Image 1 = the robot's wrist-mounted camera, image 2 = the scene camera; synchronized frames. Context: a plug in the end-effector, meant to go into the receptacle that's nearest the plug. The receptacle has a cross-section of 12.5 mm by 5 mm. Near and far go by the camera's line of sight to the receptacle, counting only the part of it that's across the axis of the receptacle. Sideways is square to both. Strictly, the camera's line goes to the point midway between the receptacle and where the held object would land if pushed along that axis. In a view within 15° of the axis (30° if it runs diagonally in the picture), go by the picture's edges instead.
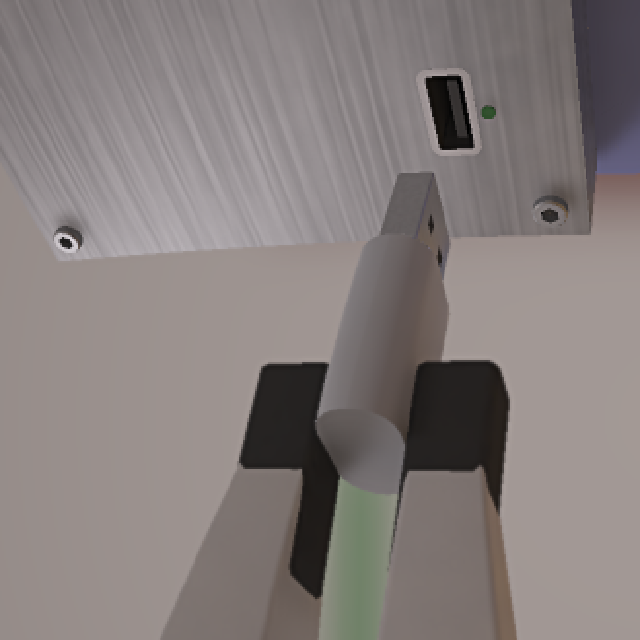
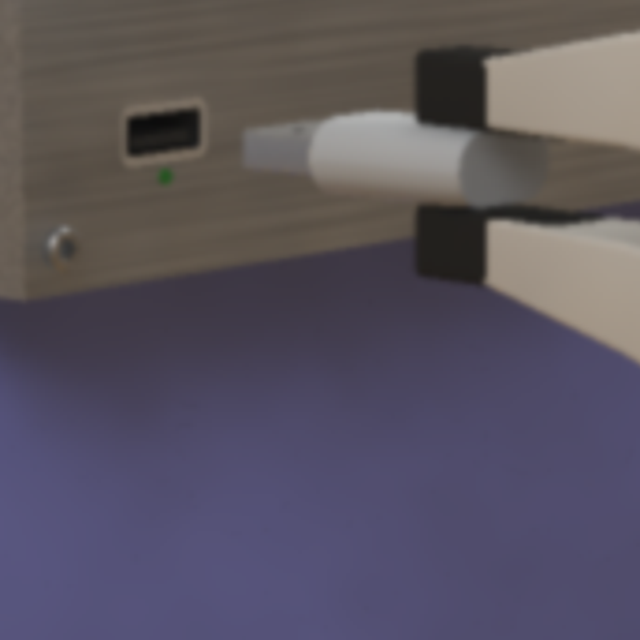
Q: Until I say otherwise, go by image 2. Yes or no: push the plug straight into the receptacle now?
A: Yes. It's lined up and straight, so push it straight in.

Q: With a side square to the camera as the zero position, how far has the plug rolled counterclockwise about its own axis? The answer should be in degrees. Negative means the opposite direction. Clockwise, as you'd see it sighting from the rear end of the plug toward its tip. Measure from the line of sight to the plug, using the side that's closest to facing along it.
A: 9
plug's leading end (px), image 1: [425, 209]
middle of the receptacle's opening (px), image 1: [450, 113]
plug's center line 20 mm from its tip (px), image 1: [393, 336]
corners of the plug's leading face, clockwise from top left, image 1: [397, 172], [434, 170], [451, 243], [417, 244]
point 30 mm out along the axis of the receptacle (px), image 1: [407, 274]
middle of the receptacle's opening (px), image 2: [163, 132]
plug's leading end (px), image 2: [277, 144]
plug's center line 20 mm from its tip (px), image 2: [405, 156]
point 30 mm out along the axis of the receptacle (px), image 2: [348, 150]
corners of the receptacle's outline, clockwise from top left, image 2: [126, 116], [199, 106], [200, 148], [127, 158]
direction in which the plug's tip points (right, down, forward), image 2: [-0.68, -0.13, 0.72]
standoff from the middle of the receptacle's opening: 0.0190 m
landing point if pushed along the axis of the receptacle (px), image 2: [162, 133]
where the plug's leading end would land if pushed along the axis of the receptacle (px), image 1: [450, 114]
